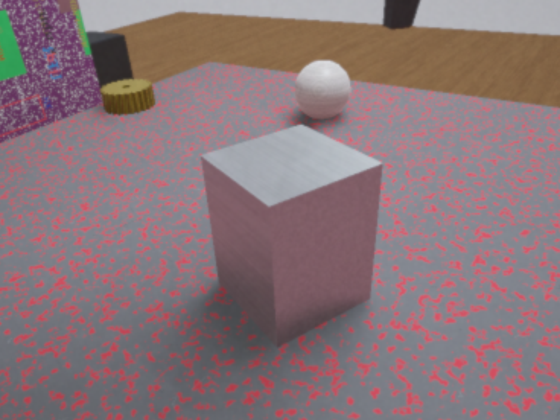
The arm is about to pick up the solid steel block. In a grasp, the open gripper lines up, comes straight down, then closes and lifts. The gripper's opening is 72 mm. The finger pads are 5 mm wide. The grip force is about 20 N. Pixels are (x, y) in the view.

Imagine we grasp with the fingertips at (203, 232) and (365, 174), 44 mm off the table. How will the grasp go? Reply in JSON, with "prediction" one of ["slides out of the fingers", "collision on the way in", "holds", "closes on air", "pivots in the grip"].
{"prediction": "holds"}
